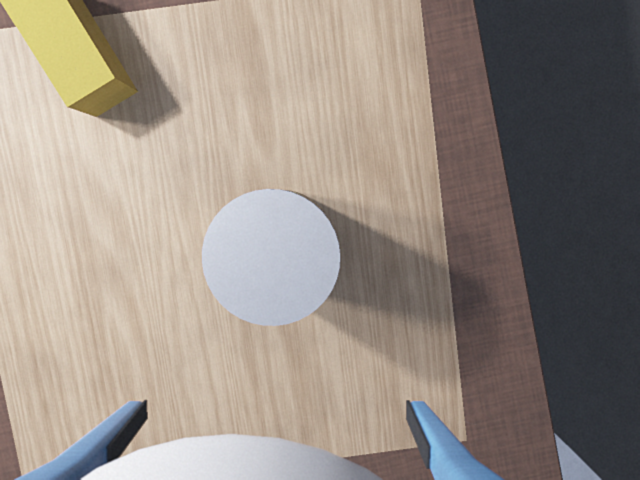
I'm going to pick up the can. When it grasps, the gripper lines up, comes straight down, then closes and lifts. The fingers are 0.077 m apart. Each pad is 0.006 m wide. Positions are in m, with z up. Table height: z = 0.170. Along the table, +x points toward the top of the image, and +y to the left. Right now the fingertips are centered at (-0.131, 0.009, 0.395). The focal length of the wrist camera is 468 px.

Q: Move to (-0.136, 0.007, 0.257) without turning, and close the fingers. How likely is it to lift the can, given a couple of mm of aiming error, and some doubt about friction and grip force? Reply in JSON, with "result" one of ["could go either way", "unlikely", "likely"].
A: {"result": "unlikely"}

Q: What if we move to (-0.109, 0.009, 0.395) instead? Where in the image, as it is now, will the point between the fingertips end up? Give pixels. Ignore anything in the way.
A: (276, 337)

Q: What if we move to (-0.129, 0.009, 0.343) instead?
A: (286, 346)

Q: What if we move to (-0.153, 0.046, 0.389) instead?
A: (160, 467)

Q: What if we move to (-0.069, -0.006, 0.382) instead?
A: (324, 199)
